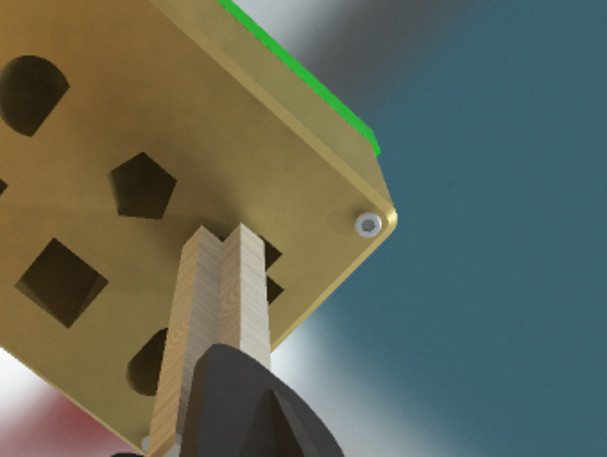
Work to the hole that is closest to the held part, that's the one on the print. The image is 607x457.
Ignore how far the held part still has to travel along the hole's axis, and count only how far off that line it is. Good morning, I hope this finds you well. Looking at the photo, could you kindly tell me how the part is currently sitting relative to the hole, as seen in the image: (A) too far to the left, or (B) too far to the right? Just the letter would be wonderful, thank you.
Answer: A
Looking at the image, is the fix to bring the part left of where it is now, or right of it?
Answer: The fix is to bring it right.
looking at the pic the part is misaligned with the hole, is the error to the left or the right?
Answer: to the left
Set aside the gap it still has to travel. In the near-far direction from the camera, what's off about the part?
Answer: It's too near the camera.
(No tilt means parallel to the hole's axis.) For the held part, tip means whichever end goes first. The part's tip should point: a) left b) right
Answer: b
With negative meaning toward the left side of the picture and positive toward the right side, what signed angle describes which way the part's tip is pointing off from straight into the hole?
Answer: -3°
